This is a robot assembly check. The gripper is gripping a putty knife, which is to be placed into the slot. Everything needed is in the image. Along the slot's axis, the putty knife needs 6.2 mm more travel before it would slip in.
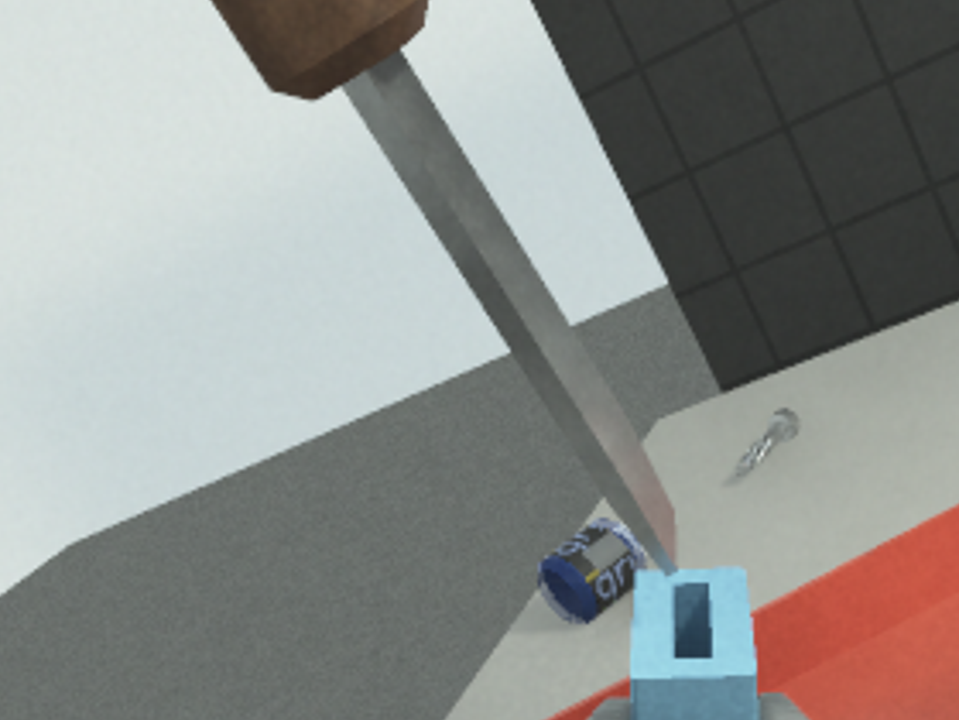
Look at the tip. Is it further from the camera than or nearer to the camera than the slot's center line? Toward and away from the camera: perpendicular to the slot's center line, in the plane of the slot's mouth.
further
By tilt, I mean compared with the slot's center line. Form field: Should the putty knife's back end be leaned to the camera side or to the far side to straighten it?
The back end should be leaned 5° to the far side.
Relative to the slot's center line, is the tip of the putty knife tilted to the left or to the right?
right
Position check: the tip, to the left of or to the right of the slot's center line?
left
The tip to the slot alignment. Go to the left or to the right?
right
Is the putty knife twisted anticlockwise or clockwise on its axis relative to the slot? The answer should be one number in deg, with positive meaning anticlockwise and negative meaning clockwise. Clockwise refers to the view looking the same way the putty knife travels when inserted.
0
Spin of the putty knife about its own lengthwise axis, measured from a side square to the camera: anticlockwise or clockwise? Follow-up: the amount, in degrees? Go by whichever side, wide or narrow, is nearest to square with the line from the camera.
clockwise, 13 degrees
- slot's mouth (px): [691, 618]
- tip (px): [671, 542]
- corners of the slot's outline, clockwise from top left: [672, 584], [708, 582], [713, 657], [672, 658]
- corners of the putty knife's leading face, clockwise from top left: [665, 515], [674, 510], [677, 572], [666, 577]
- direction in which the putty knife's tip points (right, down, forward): [0.48, 0.76, 0.43]
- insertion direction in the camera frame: [0.02, 0.91, 0.40]
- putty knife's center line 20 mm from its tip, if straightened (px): [662, 302]
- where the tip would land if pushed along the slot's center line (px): [673, 610]
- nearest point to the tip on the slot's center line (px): [689, 550]
